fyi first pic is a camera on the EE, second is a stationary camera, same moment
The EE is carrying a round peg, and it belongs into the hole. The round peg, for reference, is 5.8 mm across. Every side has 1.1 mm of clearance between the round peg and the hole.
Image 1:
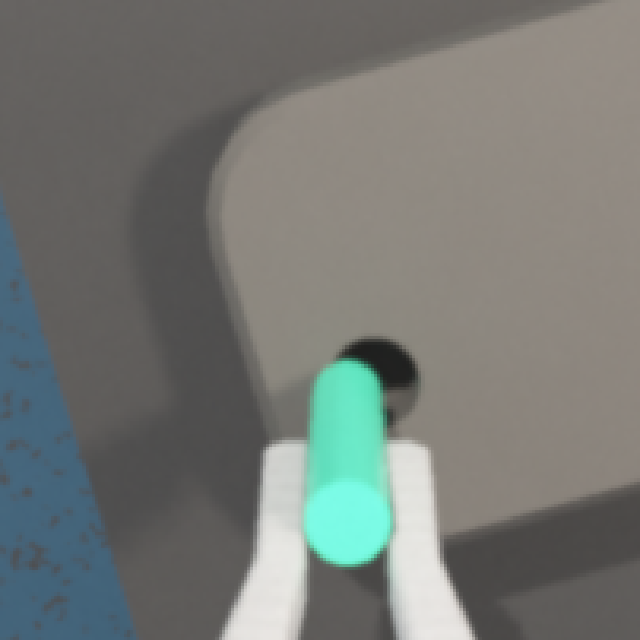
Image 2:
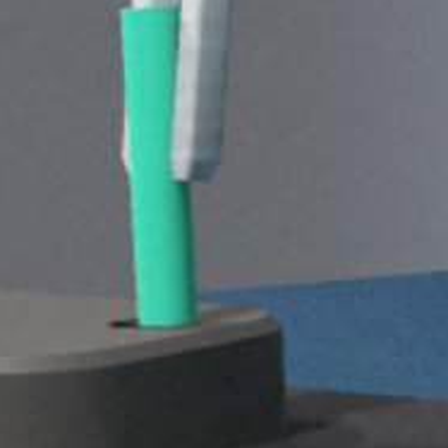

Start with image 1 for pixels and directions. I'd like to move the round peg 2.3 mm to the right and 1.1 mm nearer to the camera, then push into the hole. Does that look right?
Yes. It's already straight, so go ahead.
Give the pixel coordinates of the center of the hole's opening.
(374, 383)
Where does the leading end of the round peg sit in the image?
(347, 395)
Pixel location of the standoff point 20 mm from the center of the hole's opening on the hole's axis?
(374, 459)
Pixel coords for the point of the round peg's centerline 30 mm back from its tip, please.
(347, 521)
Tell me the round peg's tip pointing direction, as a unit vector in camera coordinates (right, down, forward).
[0.02, -0.03, 1.00]
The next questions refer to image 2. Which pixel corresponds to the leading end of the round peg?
(168, 322)
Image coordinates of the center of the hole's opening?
(147, 323)
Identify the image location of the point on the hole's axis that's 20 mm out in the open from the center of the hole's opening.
(137, 117)
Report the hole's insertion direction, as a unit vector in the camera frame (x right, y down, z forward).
[0.05, 0.99, 0.15]
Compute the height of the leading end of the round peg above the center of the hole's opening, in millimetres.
0.2 mm
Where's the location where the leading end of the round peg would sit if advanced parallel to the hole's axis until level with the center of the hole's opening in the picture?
(168, 324)
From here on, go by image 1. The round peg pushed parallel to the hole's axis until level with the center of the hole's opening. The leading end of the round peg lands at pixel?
(347, 394)
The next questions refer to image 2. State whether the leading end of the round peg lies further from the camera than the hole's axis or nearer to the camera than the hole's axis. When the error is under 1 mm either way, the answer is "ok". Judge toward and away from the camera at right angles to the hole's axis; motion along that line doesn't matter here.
Nearer
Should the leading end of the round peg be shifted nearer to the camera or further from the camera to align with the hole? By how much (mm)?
Further, 1.4 mm
